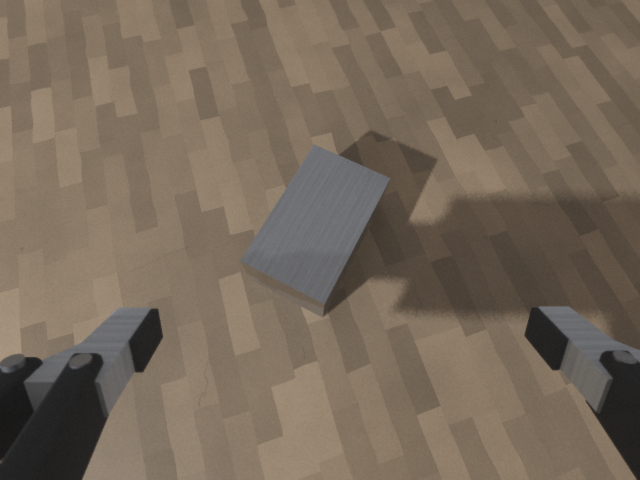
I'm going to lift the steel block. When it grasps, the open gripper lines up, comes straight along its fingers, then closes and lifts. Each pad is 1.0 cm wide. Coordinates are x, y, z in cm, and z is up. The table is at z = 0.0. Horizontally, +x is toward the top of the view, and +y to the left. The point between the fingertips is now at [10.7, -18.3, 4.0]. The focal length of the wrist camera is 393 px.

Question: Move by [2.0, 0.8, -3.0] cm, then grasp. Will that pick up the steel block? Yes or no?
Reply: No
